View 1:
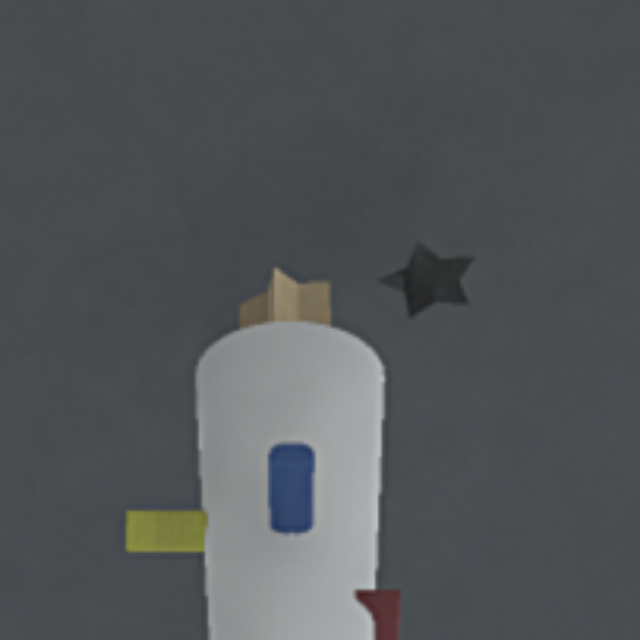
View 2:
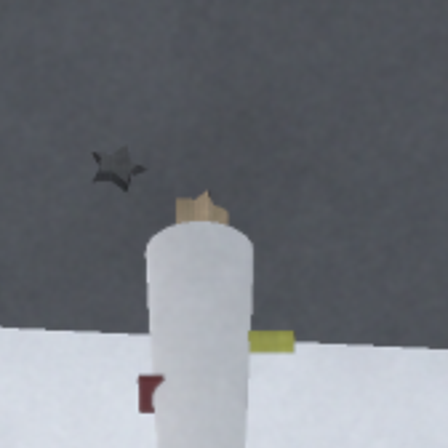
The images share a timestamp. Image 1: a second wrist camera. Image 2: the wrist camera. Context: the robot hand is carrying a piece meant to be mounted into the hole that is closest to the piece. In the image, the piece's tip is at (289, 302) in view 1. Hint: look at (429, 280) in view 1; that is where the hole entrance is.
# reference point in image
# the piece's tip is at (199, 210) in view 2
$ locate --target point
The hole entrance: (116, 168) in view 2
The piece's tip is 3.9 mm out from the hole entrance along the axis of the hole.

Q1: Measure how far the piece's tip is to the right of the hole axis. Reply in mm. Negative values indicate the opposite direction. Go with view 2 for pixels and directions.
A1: 8.5
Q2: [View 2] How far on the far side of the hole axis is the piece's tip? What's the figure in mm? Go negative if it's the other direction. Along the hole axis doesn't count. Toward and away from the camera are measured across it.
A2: 1.2
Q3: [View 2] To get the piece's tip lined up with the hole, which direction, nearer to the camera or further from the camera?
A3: nearer
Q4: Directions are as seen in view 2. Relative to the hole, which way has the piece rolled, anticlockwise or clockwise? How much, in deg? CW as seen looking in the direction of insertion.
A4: anticlockwise, 2 degrees
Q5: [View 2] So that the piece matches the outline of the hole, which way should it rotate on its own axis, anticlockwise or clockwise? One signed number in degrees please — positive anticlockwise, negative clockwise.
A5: -2
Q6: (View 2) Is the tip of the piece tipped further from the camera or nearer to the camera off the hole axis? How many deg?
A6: nearer, 1 degree
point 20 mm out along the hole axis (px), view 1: (458, 531)
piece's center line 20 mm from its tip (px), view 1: (290, 559)
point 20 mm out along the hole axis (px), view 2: (101, 306)
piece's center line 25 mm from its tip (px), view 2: (200, 400)
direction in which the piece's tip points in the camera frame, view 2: [0.00, -0.76, 0.65]
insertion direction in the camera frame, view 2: [0.03, -0.75, 0.66]
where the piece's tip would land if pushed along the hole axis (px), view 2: (200, 185)
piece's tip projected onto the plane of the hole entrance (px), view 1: (286, 257)
